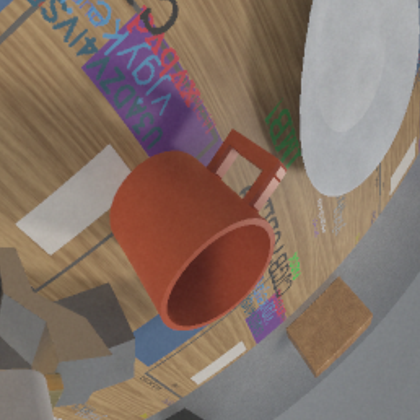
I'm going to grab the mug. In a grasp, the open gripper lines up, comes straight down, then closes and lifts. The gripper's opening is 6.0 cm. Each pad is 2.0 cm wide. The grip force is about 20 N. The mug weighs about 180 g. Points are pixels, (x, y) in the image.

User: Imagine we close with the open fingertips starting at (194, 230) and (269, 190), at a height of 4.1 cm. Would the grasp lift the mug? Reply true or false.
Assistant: true
